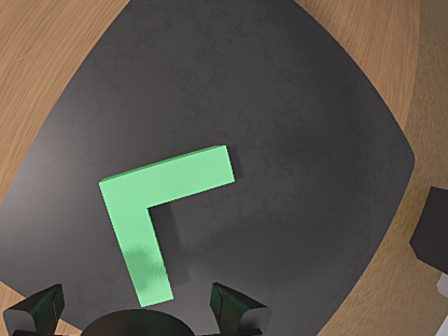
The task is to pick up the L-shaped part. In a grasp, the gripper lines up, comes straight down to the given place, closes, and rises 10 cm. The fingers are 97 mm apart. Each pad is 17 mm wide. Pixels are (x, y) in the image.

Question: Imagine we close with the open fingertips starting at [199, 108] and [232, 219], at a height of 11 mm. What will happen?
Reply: It's held firmly, and lifts cleanly.
